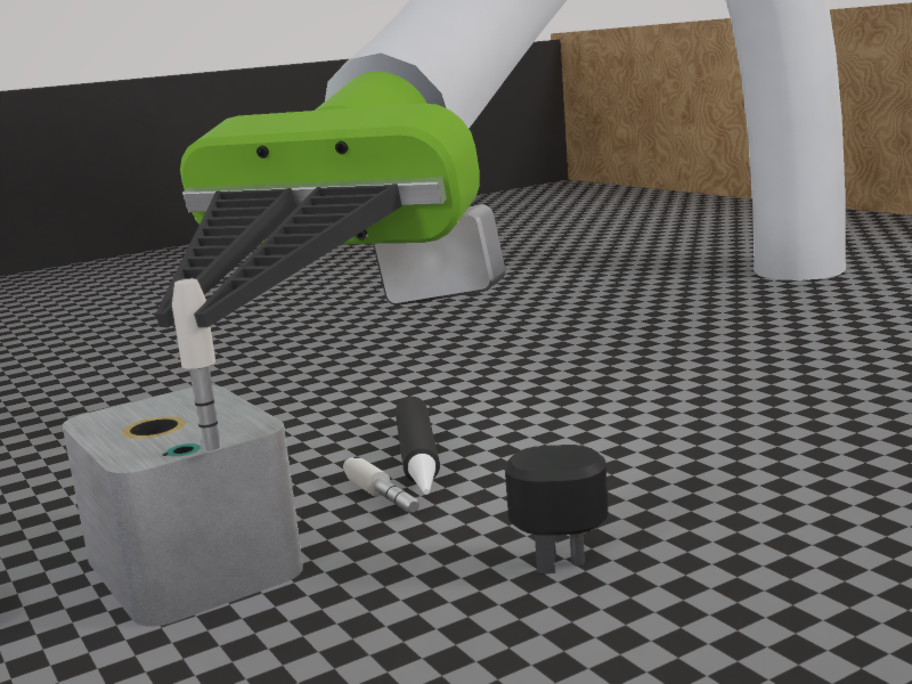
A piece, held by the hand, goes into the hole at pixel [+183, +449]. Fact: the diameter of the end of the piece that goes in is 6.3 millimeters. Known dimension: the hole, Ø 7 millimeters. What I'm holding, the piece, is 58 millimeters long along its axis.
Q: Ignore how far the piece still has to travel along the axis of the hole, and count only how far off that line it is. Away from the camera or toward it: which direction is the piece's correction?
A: Away from the camera.
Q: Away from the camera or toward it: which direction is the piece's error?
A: Toward the camera.
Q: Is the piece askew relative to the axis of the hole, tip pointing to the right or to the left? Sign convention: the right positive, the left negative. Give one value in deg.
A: 0
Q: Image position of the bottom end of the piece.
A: (212, 449)
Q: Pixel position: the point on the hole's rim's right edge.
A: (193, 448)
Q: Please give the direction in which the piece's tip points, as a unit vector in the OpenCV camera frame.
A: [0.08, 0.96, 0.27]
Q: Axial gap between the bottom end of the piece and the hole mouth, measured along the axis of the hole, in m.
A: 0.0015 m
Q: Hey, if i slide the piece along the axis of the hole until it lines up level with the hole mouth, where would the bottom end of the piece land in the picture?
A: (212, 454)
